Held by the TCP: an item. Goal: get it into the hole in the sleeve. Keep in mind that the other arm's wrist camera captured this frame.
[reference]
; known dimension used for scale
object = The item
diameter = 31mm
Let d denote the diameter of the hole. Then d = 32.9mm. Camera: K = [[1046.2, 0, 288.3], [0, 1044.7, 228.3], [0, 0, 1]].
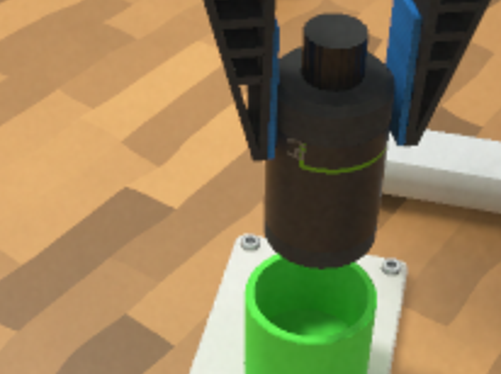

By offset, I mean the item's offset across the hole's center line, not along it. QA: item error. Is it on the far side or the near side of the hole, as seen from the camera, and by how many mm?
Far side, 5 mm
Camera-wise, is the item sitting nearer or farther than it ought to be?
farther
